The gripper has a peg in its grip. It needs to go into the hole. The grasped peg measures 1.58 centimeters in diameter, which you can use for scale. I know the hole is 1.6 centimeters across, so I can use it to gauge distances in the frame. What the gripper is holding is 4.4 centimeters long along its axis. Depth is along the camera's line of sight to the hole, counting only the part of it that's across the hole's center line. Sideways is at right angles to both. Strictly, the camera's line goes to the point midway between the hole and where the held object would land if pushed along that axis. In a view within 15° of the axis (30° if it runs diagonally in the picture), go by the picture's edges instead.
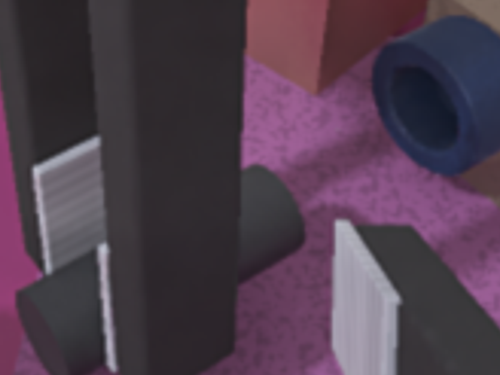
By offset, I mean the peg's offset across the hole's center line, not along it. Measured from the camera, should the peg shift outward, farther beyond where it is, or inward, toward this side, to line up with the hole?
Inward

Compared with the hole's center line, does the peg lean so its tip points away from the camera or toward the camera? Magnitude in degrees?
toward, 1°
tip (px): (273, 207)
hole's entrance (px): (421, 110)
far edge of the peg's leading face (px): (255, 217)
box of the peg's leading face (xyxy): [243, 163, 305, 251]
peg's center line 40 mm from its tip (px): (63, 326)
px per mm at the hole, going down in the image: 5.9
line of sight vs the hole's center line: 54°
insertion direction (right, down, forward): [0.83, -0.36, 0.42]
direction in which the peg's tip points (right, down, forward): [0.83, -0.37, 0.41]
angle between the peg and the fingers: 90°
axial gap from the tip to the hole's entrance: 31.7 mm
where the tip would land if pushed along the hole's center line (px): (414, 129)
